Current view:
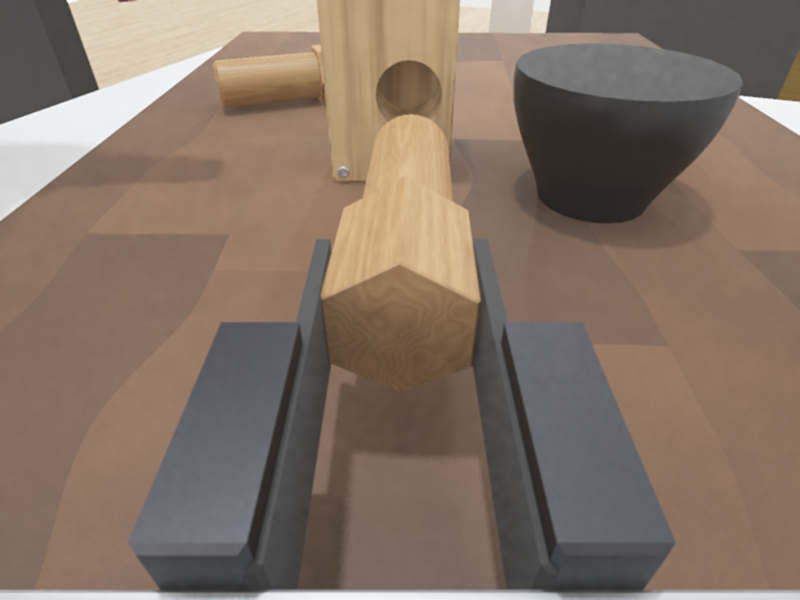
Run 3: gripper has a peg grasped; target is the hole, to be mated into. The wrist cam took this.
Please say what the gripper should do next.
Swing the peg's tail end 2 degrees to the right, pivoting on its leading end. Shift the peg 5.8 mm toward the viewer. Then slide it straight in.
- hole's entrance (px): [408, 95]
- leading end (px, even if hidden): [410, 150]
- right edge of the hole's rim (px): [442, 94]
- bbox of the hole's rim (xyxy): [375, 60, 441, 128]
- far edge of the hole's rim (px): [410, 128]
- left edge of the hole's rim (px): [375, 97]
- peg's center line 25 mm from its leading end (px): [409, 179]
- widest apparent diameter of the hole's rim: 68 px
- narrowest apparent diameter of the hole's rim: 66 px
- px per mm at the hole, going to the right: 2.3
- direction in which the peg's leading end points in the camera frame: [0.04, -0.61, 0.79]
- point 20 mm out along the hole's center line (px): [409, 111]
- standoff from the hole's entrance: 44.8 mm
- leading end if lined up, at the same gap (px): [410, 134]
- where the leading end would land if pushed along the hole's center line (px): [409, 109]
